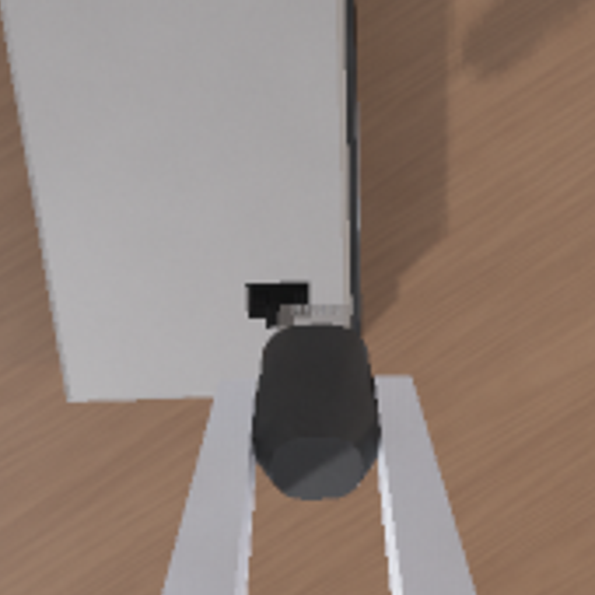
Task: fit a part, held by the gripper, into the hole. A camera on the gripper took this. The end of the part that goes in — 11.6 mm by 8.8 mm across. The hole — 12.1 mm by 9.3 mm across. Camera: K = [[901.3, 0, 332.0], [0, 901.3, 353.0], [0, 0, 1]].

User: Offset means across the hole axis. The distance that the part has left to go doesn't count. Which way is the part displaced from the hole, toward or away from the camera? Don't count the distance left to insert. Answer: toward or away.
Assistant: toward
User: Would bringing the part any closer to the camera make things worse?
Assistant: Yes
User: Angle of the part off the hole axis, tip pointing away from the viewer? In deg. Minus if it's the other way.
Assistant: -2
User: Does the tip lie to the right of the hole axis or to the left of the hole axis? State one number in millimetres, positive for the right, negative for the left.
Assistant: 6.7
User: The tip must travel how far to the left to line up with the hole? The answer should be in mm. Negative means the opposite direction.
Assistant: 6.7
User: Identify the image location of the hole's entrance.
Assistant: (278, 300)
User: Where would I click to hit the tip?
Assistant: (315, 321)
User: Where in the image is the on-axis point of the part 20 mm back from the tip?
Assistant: (315, 377)
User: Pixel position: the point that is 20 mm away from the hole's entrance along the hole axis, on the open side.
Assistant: (274, 341)
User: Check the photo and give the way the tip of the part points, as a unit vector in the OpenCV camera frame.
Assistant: [-0.02, -0.44, 0.90]
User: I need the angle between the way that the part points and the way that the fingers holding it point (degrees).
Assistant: 4
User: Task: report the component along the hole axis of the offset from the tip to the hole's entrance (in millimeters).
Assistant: 21.3
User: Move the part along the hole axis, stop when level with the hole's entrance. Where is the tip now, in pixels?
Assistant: (314, 279)
